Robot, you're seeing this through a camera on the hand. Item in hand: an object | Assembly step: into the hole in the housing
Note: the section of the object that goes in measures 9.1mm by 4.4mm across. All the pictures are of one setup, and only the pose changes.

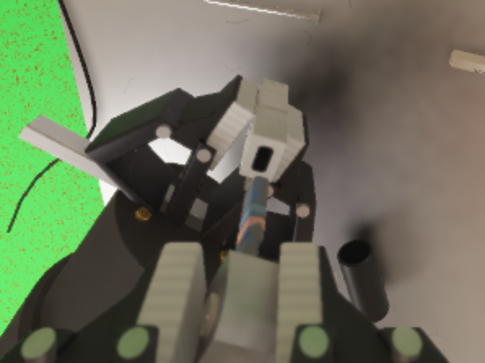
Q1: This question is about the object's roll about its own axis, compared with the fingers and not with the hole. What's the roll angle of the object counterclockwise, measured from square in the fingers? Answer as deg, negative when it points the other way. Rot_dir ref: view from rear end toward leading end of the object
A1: -23
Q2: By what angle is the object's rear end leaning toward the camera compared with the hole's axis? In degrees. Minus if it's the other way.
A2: -6
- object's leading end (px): (257, 187)
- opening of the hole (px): (262, 159)
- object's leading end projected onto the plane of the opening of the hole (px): (260, 164)
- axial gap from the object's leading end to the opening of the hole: 9.3 mm

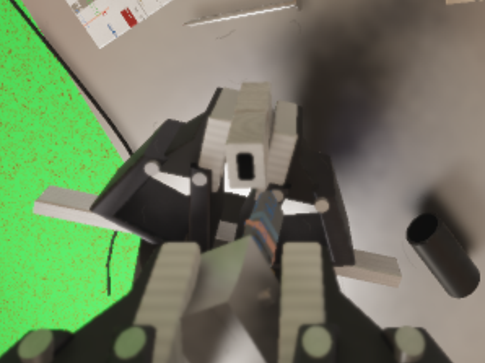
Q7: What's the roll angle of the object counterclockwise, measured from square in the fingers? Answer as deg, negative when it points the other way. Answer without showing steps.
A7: 28
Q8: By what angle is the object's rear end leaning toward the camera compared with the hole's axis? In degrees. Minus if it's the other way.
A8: 7
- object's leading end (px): (271, 204)
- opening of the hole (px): (245, 166)
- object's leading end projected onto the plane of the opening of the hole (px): (271, 199)
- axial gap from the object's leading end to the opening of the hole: 1.9 mm

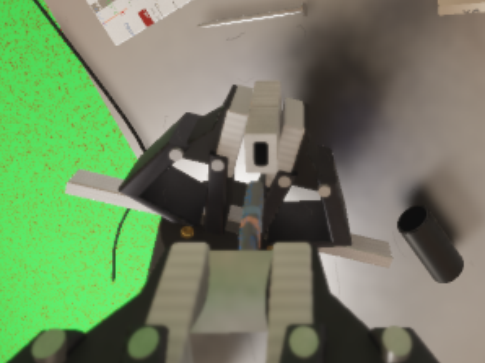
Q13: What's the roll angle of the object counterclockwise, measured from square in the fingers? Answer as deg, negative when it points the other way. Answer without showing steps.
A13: 0
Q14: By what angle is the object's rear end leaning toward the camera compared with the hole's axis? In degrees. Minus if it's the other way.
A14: 0
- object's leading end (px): (255, 193)
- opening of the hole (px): (260, 154)
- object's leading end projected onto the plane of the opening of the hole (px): (260, 154)
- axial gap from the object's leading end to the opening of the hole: 16.9 mm

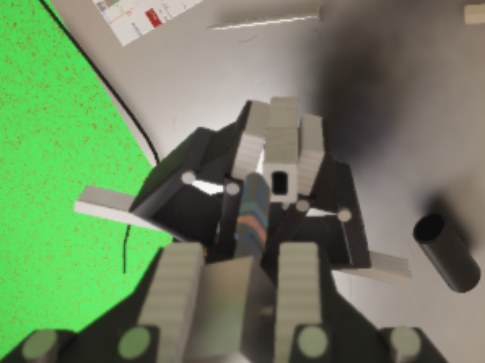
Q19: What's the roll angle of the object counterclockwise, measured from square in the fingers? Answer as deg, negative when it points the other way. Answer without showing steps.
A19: 21
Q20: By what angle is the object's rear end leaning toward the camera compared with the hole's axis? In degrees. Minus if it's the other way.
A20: -7
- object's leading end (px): (259, 182)
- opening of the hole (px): (279, 183)
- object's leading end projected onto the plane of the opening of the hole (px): (261, 163)
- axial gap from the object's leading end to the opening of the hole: 7.6 mm
